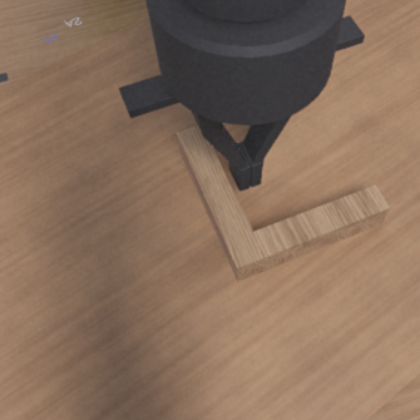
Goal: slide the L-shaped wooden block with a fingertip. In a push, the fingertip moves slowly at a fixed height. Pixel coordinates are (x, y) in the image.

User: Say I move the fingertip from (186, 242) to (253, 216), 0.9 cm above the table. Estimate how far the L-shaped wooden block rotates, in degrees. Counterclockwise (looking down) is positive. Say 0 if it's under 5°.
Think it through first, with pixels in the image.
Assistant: In the image, it goes mostly right.
The center of mass is at (262, 212).
The push's line passes through the center of mass.
Pushing right, through the center of mass, slides it with almost no turn.
Answer: 0
